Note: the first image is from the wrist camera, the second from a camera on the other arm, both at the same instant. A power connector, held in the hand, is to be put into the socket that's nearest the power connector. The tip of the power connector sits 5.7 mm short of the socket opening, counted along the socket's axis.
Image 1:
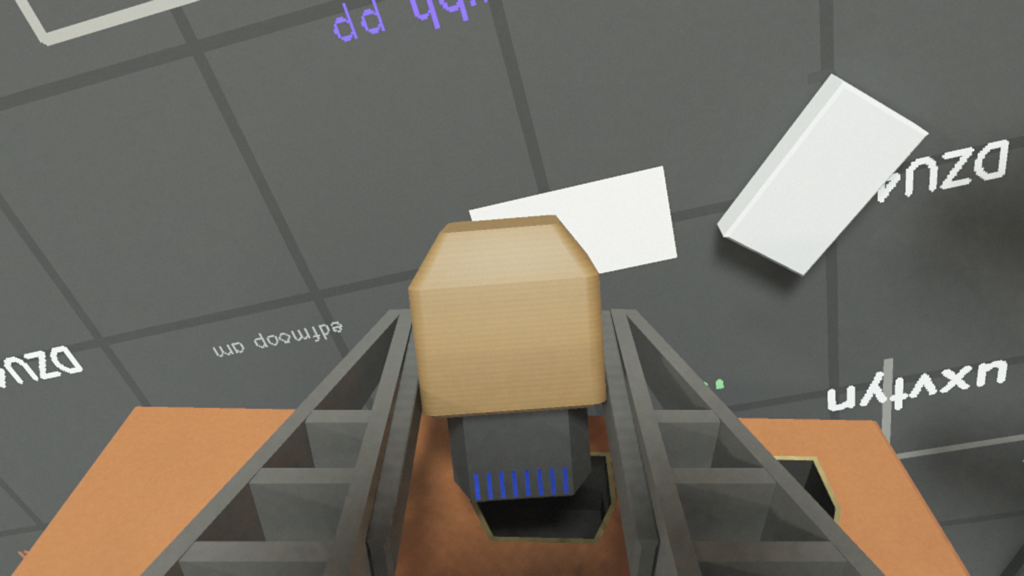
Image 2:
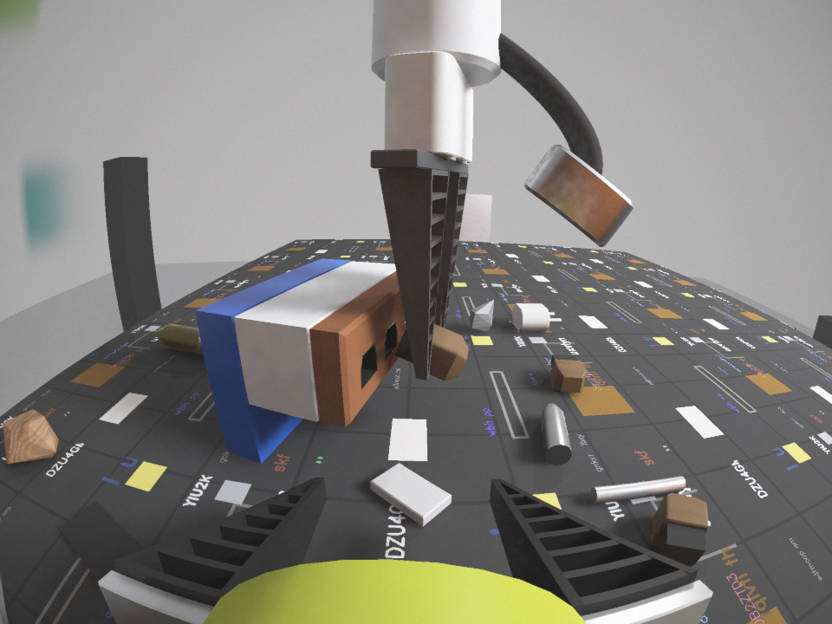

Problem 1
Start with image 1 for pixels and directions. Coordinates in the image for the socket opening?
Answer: x=543, y=493
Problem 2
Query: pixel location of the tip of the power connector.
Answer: x=522, y=472
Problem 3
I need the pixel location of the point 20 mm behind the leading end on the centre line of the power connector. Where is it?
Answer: x=510, y=332
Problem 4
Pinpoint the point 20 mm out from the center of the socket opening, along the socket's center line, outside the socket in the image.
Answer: x=546, y=386
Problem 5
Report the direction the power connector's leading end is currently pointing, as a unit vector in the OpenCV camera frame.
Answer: [0.08, 0.98, 0.20]
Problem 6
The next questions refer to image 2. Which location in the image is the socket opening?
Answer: x=391, y=339
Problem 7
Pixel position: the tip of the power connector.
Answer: x=403, y=336
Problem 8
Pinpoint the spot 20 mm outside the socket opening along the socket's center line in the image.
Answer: x=428, y=344
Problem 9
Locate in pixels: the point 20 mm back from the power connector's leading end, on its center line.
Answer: x=438, y=351
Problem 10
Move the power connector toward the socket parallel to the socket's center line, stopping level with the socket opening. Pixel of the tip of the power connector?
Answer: x=393, y=335
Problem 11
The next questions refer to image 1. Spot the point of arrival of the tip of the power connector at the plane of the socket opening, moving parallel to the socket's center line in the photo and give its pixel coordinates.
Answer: x=522, y=500
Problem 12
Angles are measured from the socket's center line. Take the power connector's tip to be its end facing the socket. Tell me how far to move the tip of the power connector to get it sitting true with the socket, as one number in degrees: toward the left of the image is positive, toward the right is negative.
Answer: 6°
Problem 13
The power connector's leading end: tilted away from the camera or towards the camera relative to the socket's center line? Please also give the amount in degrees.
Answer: 20° towards
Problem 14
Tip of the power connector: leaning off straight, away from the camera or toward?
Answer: Toward
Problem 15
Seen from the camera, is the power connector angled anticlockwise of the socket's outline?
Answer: Yes
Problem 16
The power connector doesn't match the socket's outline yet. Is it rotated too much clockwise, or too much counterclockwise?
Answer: It's rotated too much counterclockwise.
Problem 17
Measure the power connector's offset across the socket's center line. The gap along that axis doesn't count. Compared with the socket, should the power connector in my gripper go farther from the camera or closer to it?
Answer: It should go farther from the camera.
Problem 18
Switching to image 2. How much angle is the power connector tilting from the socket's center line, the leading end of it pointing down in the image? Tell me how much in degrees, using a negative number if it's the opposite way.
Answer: -16
